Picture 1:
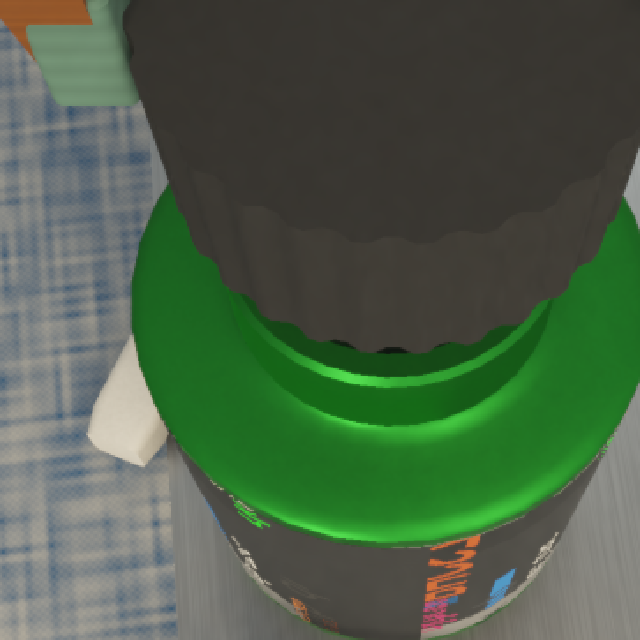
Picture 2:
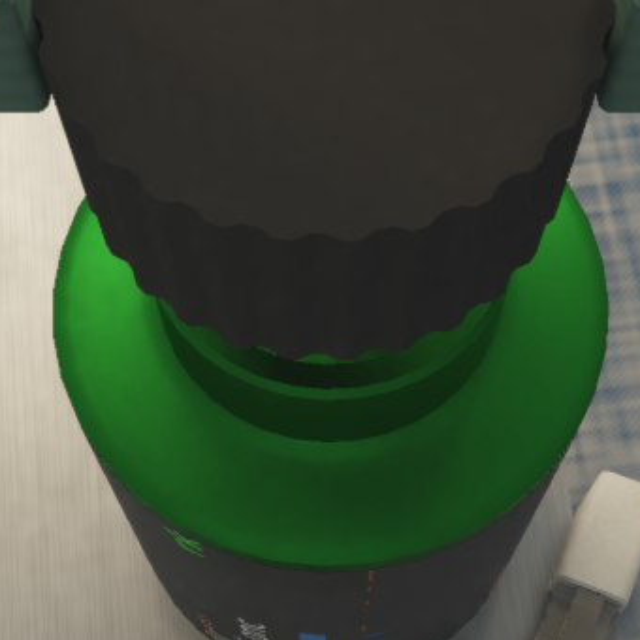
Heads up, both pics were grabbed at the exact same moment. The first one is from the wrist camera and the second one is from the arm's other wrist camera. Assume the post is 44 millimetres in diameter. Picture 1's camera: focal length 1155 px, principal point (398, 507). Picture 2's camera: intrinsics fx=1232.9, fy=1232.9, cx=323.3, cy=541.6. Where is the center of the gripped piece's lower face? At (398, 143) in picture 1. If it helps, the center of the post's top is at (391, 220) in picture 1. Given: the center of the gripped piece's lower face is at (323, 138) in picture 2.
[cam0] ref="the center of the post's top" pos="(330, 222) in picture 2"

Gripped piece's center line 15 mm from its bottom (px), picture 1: (398, 53)
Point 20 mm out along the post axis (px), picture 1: (391, 122)
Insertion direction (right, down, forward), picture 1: [0.00, 0.29, 0.96]
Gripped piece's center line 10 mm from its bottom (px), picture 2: (323, 76)
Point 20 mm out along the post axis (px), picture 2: (331, 116)
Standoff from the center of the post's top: 16.2 mm
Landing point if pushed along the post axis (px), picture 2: (324, 222)
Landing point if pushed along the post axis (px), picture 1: (398, 220)

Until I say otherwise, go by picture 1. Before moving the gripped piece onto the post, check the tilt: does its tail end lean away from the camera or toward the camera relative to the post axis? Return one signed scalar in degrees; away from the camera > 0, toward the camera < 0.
0

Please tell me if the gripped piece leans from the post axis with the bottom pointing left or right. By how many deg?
0 degrees
